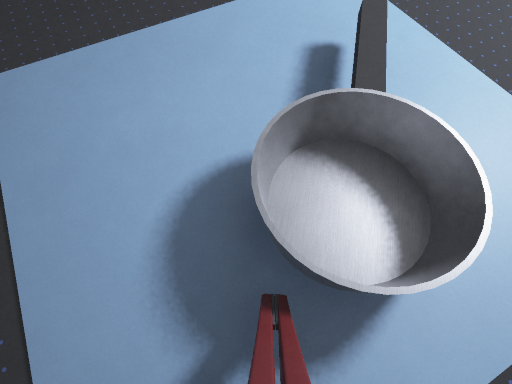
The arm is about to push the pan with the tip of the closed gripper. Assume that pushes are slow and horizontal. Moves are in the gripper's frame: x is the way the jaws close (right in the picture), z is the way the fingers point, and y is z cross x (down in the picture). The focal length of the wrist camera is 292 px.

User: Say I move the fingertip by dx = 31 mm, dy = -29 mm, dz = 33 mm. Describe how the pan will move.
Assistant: It slides along with almost no turn.

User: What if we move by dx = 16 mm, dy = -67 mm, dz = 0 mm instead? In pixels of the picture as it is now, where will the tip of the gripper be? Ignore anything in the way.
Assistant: [311, 191]
